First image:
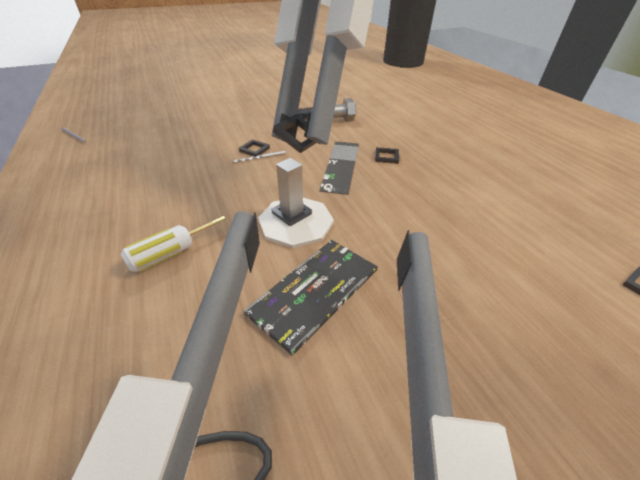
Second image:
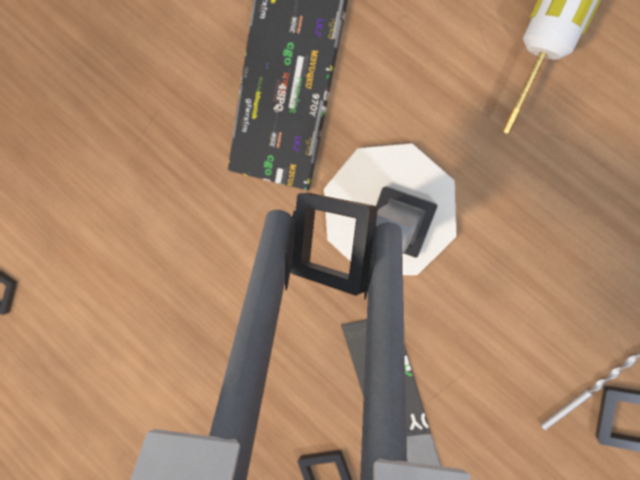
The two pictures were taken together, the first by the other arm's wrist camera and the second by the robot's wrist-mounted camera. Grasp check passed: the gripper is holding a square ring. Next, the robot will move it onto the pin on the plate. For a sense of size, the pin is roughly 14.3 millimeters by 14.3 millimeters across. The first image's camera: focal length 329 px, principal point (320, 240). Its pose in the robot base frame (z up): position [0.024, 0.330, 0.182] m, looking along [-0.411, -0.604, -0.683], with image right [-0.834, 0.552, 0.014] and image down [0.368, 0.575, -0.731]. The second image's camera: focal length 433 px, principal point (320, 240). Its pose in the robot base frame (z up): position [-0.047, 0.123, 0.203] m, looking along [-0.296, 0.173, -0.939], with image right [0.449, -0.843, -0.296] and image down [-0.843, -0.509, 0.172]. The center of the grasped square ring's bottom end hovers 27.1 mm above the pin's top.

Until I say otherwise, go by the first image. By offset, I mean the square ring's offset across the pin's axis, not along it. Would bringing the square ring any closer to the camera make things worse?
Yes

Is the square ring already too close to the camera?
Yes

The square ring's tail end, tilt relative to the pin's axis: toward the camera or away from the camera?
Toward

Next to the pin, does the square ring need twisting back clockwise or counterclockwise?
clockwise

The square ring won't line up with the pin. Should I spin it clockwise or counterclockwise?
Spin it 11° clockwise.

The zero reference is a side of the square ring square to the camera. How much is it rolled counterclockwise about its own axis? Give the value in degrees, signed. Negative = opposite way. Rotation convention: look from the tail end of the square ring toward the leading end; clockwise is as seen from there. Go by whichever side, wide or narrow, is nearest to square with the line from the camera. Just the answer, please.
-29

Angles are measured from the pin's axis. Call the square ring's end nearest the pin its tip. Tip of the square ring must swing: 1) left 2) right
2

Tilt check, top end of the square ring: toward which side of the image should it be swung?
Left
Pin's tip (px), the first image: (289, 164)
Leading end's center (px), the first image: (297, 135)
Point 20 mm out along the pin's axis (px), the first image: (287, 140)
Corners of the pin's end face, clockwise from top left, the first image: (276, 164), (290, 157), (302, 164), (287, 171)
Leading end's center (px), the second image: (336, 240)
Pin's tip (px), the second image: (385, 238)
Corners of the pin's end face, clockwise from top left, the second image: (372, 213), (411, 227), (397, 264), (359, 250)
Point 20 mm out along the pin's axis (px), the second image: (375, 249)
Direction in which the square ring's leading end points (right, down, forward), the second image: [0.60, -0.11, 0.79]
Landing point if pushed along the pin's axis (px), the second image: (355, 227)
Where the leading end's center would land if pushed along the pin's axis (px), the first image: (298, 170)

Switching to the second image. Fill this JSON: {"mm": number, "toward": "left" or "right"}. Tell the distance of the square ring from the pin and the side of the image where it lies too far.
{"mm": 10.7, "toward": "left"}

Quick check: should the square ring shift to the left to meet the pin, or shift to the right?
It should shift to the right.
